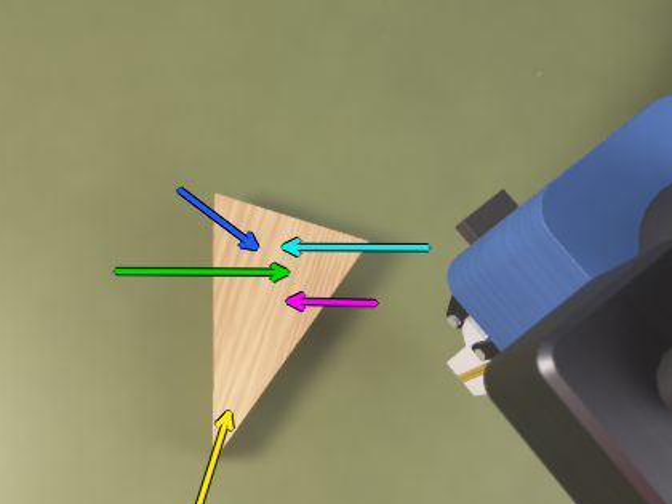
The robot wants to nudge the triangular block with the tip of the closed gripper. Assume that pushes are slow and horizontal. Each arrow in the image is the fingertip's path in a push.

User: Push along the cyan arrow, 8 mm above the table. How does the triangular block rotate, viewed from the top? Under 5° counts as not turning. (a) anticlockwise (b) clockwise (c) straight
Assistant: a
